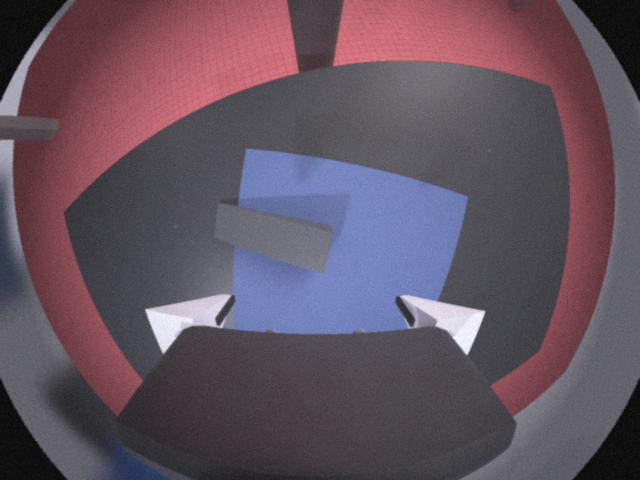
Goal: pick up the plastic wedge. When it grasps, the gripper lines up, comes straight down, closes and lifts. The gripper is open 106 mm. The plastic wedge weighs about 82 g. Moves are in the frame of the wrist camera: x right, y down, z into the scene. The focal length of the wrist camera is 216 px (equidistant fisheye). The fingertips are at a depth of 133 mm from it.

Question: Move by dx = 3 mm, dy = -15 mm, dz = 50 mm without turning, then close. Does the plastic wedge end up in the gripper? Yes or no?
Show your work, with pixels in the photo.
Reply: Open fingertips: (259, 267) and (380, 267)
Their height above the table: 40 mm
Way in: clear.
Between the pads: nothing. They close 2 mm short of it.
Answer: No
